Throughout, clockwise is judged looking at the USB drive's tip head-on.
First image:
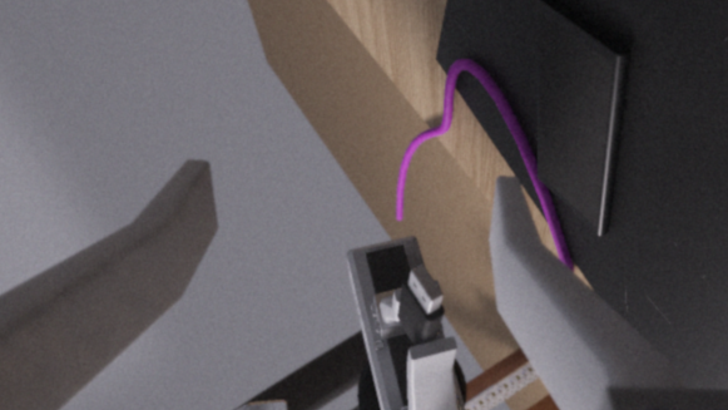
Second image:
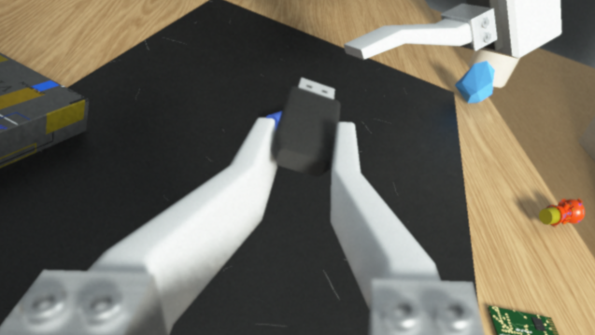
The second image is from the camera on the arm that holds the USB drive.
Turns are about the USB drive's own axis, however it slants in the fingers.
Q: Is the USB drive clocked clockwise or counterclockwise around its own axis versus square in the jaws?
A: Counterclockwise
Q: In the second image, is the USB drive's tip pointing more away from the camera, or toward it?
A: Away
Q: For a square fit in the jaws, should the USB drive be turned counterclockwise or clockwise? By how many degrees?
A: 17° clockwise
